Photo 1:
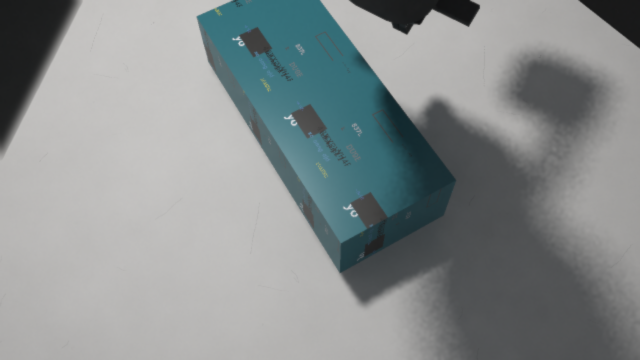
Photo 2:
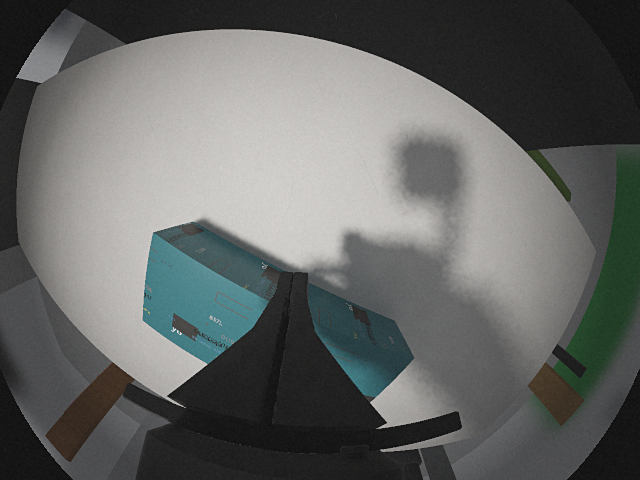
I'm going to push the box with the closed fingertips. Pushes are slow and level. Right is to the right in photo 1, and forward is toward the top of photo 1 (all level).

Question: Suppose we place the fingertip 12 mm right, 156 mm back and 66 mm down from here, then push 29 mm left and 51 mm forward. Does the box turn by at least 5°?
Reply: No
